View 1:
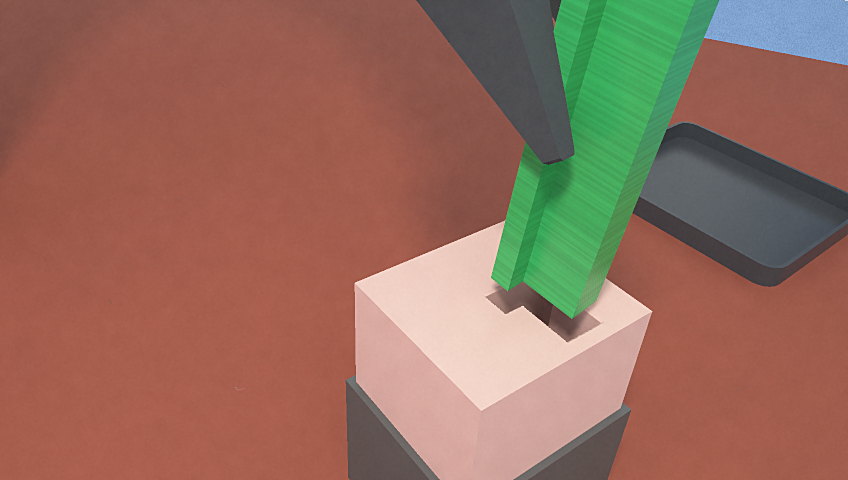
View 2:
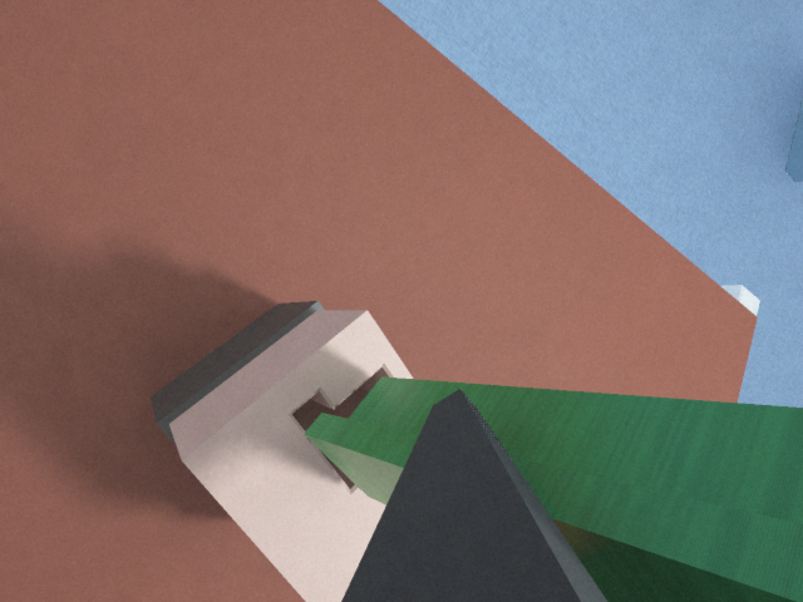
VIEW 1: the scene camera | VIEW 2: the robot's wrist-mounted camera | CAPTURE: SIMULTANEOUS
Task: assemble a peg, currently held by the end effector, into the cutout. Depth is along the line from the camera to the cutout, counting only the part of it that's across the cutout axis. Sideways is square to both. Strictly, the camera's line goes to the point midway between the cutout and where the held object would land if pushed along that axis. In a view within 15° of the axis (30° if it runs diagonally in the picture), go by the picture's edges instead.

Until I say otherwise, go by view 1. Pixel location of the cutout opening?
x=550, y=303
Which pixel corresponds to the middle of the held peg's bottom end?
x=550, y=285
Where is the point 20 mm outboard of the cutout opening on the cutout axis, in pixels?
x=560, y=258
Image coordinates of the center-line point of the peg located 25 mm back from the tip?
x=568, y=230
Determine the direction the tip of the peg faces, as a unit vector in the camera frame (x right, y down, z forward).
[-0.12, 0.74, 0.67]
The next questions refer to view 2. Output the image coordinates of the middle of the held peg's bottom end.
x=365, y=426
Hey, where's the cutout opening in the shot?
x=361, y=418
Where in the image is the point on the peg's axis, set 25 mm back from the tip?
x=411, y=437
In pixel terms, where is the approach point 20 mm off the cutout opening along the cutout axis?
x=389, y=431
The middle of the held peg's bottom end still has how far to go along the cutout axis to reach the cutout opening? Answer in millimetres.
7 mm
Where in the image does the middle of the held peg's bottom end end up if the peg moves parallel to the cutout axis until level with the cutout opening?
x=357, y=422
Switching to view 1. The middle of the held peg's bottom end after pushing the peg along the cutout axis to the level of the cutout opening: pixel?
x=547, y=300
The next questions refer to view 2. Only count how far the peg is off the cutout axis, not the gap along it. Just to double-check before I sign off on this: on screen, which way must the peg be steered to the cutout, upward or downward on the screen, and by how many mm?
Upward, 2 mm
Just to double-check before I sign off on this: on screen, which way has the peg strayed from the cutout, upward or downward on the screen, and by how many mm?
Downward, 2 mm
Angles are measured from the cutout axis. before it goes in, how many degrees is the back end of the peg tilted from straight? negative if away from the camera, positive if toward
-3°
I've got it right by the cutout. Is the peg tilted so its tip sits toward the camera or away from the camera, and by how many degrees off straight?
Tip toward the camera, 3°
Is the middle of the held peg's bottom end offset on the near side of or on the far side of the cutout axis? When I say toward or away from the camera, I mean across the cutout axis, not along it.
Near side
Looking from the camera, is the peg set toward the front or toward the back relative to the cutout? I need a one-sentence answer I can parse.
It is set toward the front.
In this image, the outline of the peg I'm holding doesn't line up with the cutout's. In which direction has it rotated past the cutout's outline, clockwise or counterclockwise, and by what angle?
Counterclockwise, 7°.
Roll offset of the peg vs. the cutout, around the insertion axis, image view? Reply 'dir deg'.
ccw 7
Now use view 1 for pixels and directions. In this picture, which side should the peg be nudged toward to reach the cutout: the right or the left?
It should be nudged toward the right.
